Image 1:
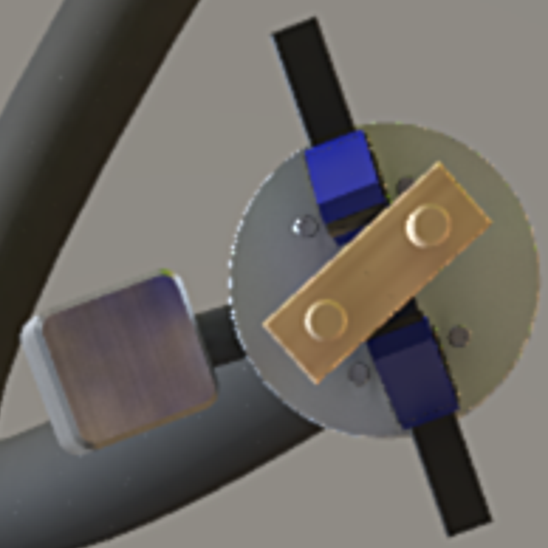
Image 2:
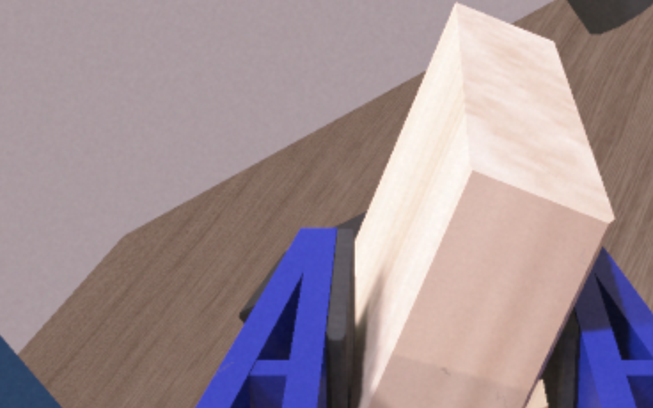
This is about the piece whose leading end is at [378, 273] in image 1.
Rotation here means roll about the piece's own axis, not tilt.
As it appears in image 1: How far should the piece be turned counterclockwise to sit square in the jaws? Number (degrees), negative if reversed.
-22
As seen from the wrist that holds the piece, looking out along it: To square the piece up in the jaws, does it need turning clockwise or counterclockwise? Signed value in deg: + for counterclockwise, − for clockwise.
22
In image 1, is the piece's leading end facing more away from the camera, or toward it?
Toward
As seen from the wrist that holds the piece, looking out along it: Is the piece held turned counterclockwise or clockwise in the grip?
Clockwise
